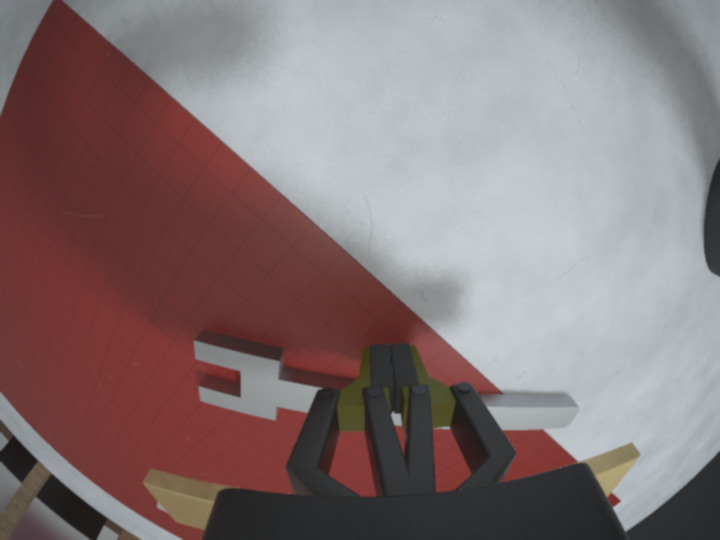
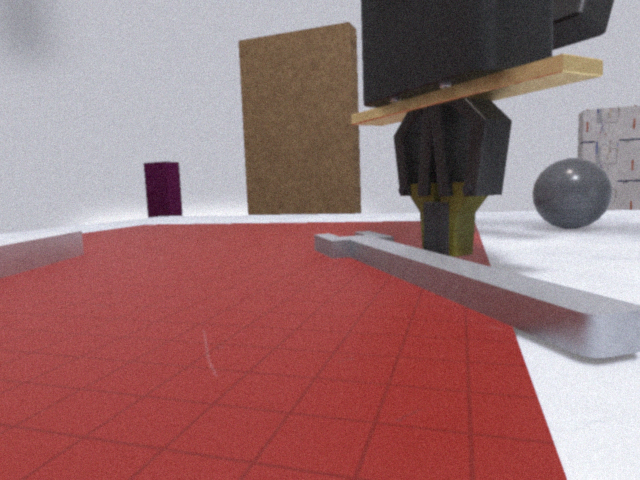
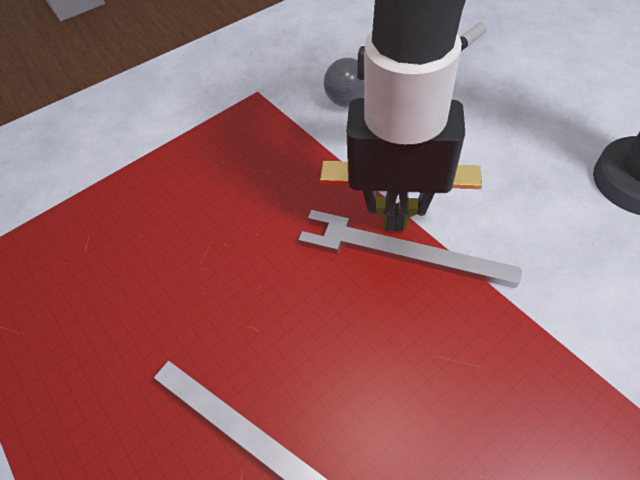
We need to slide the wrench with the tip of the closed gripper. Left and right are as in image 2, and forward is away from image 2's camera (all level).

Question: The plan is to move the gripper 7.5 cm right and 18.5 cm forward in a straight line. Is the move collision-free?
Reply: Yes.
